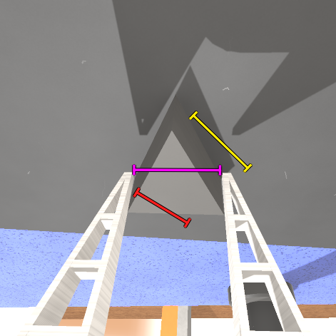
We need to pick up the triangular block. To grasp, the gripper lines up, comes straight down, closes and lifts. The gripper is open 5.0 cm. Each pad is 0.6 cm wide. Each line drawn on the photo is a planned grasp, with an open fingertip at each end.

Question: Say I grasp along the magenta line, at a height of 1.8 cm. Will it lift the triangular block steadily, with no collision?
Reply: Yes
